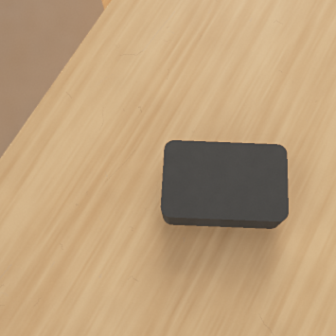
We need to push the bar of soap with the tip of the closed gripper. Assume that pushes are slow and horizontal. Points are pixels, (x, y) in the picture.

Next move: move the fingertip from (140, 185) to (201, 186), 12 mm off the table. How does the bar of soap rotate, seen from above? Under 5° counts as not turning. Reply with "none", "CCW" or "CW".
none
